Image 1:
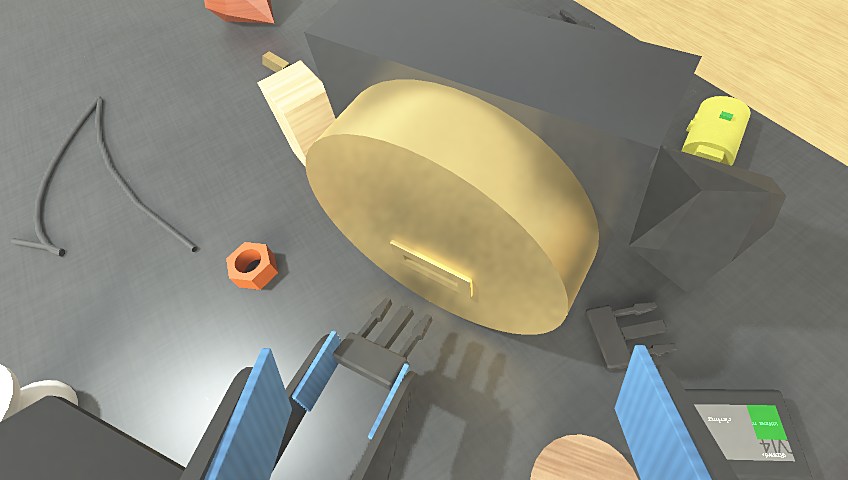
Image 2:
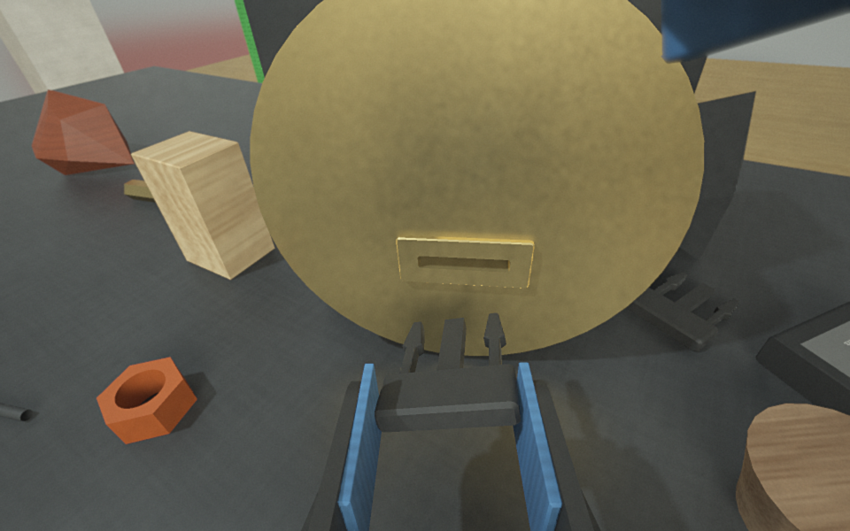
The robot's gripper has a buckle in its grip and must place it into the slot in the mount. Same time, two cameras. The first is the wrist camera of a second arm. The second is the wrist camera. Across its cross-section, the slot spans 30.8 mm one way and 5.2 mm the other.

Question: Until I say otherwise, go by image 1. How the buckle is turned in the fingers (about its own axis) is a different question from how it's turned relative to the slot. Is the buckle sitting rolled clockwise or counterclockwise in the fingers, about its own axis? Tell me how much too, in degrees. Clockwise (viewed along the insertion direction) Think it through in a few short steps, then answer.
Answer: Across its leading end, its midline runs from (386, 299) to (432, 318)
Square in the fingers, that would run from (386, 296) to (432, 321)
So it's rolled about 11° counterclockwise
=> Counterclockwise, 11°

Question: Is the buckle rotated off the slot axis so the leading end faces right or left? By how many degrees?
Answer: Right, 3°

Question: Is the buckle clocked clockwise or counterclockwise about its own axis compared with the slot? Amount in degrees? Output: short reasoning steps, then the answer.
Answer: Across its leading end, its midline runs from (386, 299) to (432, 318)
Matched to the slot, that would run from (386, 296) to (432, 321)
So it's rolled about 12° counterclockwise
=> Counterclockwise, 12°

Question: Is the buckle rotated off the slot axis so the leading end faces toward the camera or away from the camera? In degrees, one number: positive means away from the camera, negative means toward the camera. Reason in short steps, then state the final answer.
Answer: If it were straight, the buckle would be seen about 76° from end-on
It's seen about 64° from end-on
Its rear end leans 76 - 64 = 12° toward the camera, so its leading end points away from the camera
=> 12

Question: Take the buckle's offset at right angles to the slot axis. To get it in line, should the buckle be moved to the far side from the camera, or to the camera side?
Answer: To the camera side, 7.8 mm.

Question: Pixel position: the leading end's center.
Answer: (408, 308)

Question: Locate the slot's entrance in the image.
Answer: (429, 270)

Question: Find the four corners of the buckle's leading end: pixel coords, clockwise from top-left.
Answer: (385, 297), (431, 315), (432, 320), (387, 302)

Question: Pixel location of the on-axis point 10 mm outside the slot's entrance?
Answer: (419, 287)

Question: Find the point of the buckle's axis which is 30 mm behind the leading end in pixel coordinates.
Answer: (372, 358)

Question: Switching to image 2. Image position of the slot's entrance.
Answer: (463, 264)

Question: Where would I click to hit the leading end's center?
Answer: (455, 323)

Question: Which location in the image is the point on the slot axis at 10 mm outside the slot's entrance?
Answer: (461, 283)

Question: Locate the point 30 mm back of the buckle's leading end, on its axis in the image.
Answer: (447, 394)

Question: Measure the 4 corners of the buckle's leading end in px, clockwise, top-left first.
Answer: (412, 322), (498, 312), (500, 323), (415, 333)

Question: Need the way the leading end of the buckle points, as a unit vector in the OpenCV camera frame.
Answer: [0.14, -0.45, 0.88]

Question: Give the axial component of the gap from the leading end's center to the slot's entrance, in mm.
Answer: 19.6 mm

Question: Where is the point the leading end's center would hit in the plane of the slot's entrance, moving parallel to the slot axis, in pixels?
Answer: (460, 281)

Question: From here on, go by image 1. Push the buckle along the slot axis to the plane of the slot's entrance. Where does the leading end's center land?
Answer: (429, 276)
